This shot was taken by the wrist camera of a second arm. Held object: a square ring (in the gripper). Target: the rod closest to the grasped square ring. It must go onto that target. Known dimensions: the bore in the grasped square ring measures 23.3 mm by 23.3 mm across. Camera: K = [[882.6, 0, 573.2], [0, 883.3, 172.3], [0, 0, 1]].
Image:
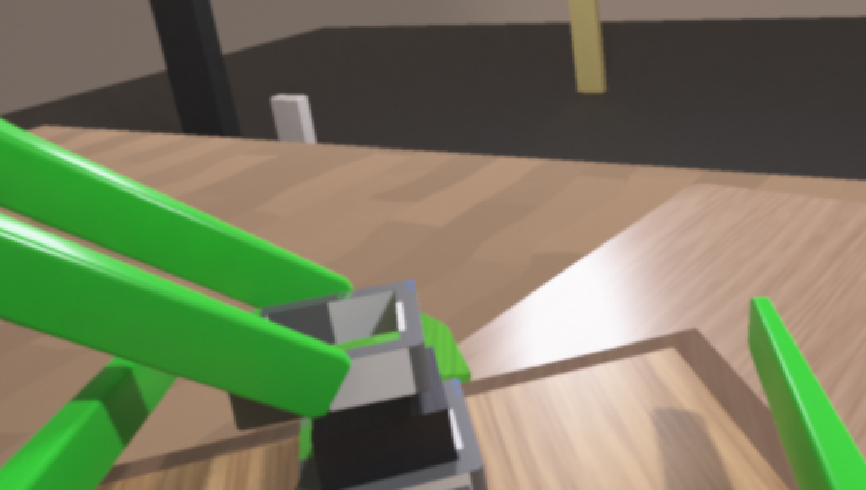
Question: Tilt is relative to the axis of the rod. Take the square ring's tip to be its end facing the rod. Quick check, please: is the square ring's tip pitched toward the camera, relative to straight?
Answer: Yes

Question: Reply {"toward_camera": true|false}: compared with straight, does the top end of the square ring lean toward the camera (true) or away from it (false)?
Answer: {"toward_camera": false}

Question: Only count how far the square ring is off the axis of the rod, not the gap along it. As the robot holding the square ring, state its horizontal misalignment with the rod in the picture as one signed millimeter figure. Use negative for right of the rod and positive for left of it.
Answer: +5.7 mm

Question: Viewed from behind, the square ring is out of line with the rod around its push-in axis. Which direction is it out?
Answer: Clockwise
